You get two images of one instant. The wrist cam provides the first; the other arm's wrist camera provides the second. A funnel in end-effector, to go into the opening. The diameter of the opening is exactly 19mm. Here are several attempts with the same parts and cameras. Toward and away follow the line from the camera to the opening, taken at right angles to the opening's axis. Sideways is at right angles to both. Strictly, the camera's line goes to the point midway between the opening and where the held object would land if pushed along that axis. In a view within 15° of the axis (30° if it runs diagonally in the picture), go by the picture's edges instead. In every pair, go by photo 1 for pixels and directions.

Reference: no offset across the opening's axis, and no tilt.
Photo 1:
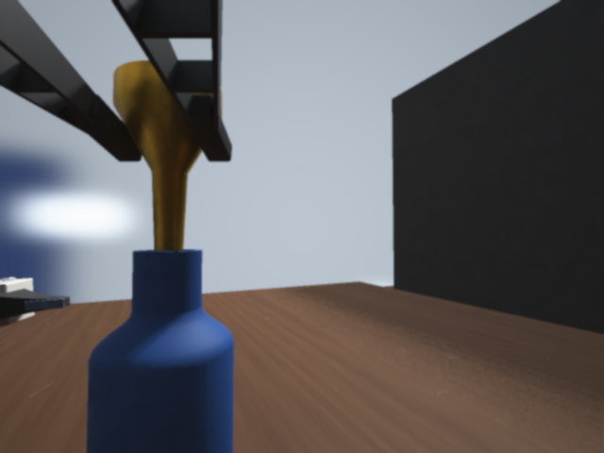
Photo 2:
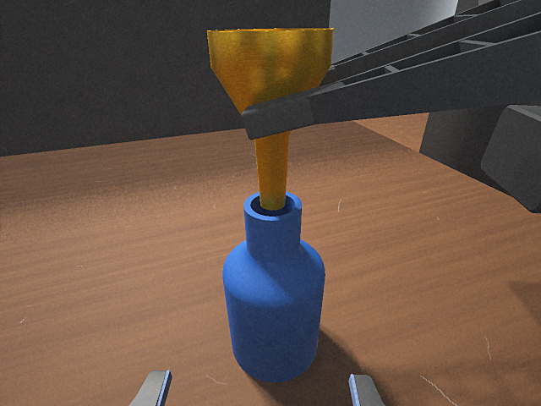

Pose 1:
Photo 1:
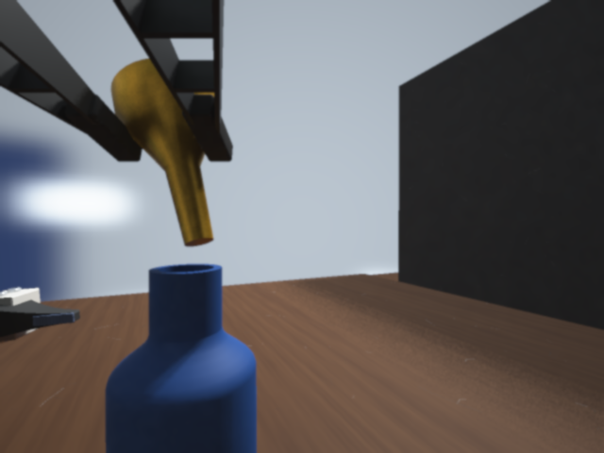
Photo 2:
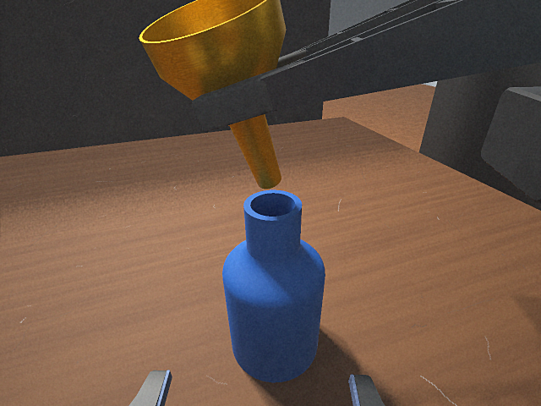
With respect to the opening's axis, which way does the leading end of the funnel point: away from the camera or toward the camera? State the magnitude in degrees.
Toward, 17.7°
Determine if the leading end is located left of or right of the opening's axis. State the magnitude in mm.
Right, 4.4 mm
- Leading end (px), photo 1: [199, 242]
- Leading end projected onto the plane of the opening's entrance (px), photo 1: [199, 267]
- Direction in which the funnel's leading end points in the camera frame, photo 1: [0.28, 0.94, -0.21]
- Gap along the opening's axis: 9.2 mm

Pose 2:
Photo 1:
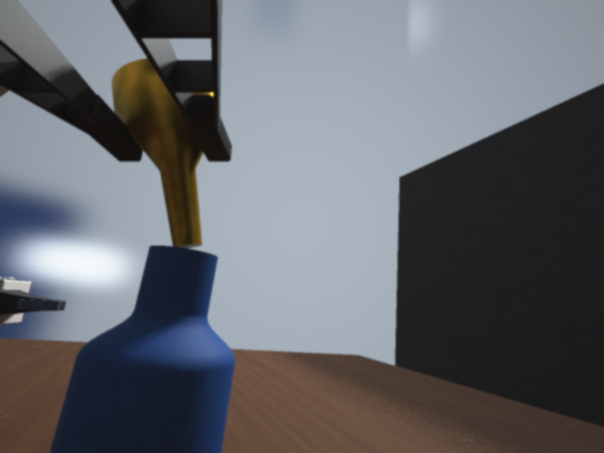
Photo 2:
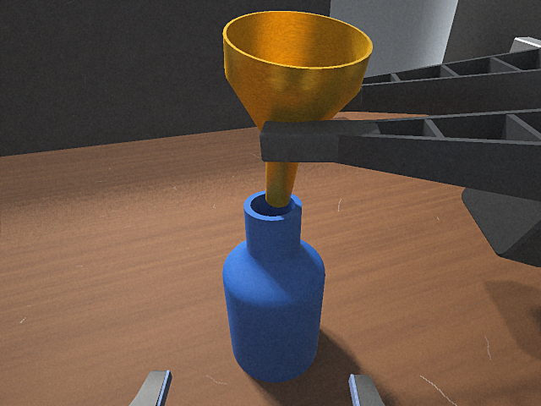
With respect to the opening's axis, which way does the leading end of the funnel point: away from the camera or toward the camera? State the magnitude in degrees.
Away, 0.2°
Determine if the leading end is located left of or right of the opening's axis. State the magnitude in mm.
Right, 0.6 mm
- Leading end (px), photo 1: [188, 246]
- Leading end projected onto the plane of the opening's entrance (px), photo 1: [186, 252]
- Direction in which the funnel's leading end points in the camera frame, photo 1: [0.18, 0.97, -0.14]
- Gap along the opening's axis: 2.1 mm

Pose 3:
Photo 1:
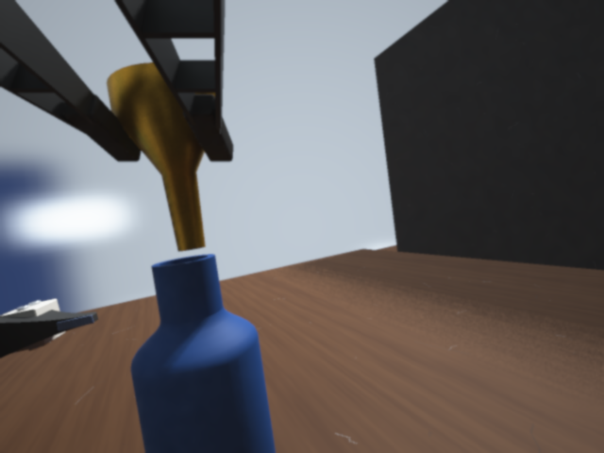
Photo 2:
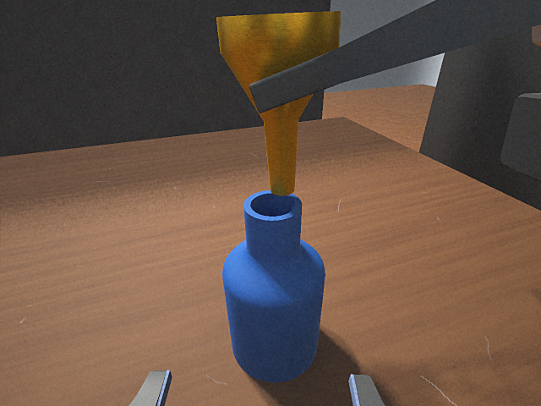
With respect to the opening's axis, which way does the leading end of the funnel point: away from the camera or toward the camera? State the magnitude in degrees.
Toward, 1.6°
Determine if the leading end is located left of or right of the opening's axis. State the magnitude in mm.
Right, 3.5 mm
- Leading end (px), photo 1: [192, 249]
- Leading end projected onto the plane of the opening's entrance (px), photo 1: [193, 259]
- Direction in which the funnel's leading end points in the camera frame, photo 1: [0.15, 0.99, 0.03]
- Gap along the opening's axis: 4.3 mm

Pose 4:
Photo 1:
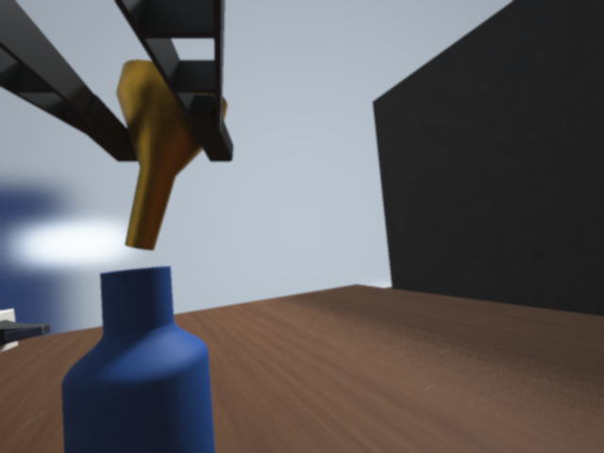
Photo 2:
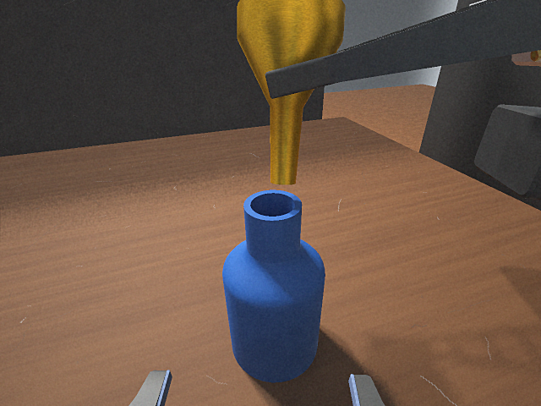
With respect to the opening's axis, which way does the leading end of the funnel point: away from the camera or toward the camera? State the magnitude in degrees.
Away, 9.2°
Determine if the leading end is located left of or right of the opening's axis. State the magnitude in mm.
Right, 1.3 mm
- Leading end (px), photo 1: [139, 247]
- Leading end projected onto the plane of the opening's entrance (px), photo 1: [140, 269]
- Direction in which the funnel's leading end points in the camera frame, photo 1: [-0.22, 0.97, -0.04]
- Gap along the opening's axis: 8.5 mm

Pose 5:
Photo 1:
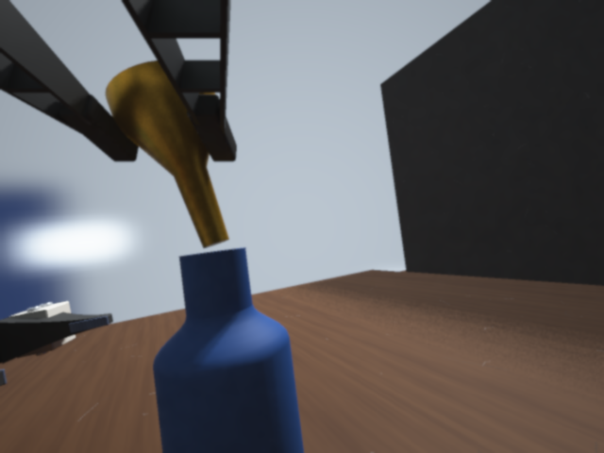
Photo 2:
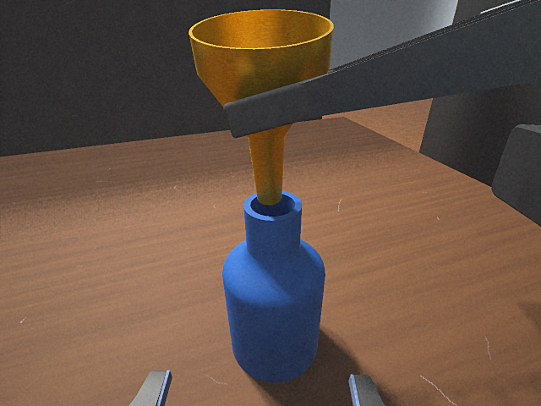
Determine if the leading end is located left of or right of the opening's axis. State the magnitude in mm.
Right, 1.6 mm
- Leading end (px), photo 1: [216, 243]
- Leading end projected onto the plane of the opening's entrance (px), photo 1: [217, 251]
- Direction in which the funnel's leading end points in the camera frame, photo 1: [0.35, 0.94, -0.02]
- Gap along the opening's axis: 2.8 mm
